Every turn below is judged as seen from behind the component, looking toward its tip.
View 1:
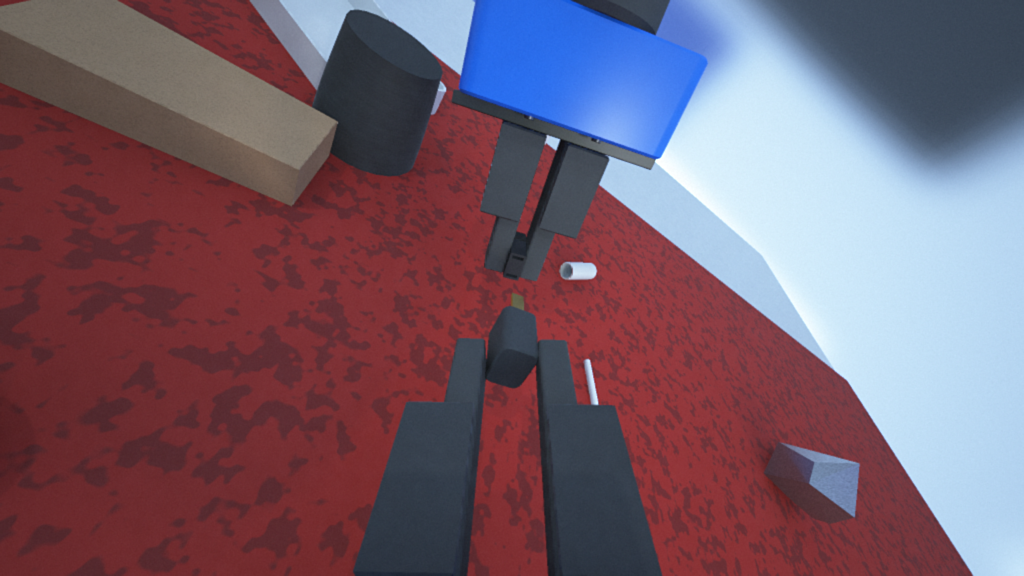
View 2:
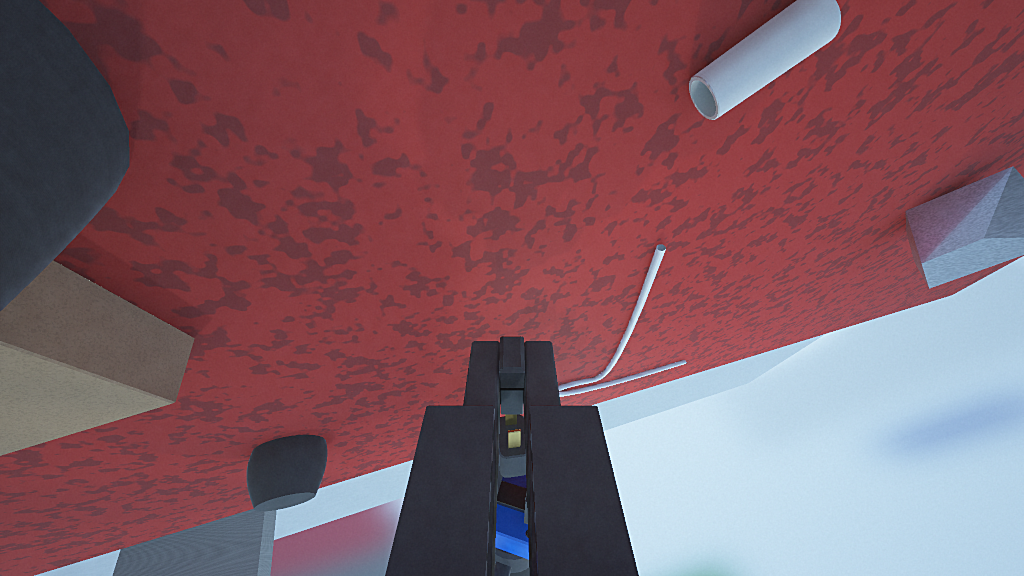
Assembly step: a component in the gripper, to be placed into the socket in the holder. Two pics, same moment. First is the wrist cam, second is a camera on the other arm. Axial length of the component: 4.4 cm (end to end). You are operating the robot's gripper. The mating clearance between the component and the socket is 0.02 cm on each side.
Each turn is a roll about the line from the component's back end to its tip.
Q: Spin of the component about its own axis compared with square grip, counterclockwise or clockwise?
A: Clockwise

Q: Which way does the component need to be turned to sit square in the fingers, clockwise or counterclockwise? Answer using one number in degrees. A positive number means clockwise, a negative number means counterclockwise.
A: -24
